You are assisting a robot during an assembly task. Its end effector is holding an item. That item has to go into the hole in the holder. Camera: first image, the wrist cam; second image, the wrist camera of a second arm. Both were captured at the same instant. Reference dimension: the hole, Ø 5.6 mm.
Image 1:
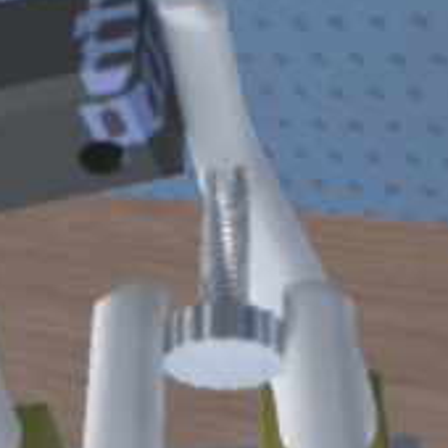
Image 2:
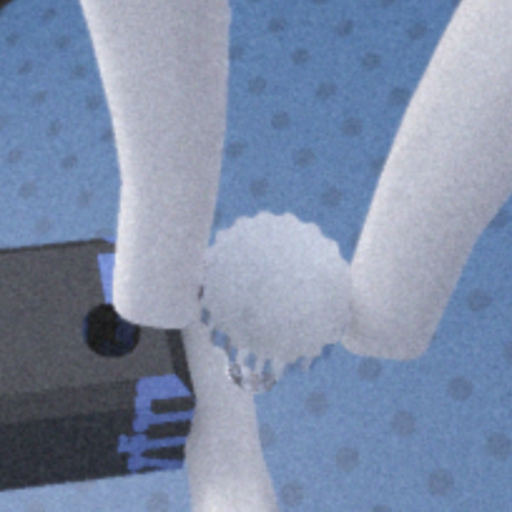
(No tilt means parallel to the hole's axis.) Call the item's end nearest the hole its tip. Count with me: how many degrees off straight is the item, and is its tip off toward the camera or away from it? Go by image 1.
11 degrees, toward the camera.
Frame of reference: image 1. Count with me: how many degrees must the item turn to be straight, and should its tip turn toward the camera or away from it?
11 degrees, away from the camera.
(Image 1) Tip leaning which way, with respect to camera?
Toward the camera.
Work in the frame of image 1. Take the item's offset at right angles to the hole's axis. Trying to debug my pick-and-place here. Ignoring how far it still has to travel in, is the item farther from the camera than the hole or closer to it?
Farther
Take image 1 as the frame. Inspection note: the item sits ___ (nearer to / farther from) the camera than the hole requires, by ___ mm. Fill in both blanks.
Farther from, 1.3 mm
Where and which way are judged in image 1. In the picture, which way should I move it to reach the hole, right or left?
left
